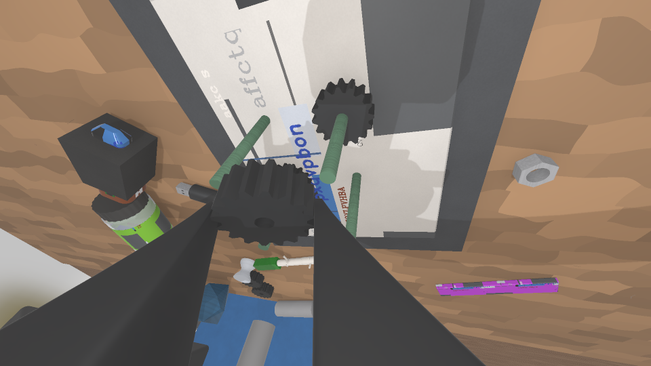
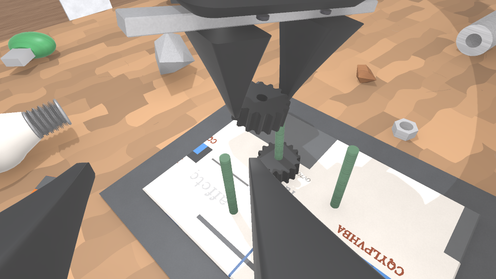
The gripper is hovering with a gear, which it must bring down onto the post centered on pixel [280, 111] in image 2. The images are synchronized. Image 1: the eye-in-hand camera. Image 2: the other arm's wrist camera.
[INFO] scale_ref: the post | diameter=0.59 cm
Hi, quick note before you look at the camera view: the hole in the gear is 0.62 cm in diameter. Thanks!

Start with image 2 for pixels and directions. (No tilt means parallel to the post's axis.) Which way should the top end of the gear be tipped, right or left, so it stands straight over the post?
It should be tipped left.
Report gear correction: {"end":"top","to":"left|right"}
{"end":"top","to":"left"}
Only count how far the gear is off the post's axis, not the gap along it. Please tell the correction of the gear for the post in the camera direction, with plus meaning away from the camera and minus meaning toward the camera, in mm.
+13.0 mm
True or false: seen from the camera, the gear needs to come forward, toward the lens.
False
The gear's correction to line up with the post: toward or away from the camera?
Away
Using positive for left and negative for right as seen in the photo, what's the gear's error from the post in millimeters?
+13.4 mm
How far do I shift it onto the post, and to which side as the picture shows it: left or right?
13.4 mm to the right
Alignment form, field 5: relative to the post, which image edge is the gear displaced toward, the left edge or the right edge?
Left edge
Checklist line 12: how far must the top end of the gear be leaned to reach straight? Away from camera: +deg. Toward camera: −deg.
-3°
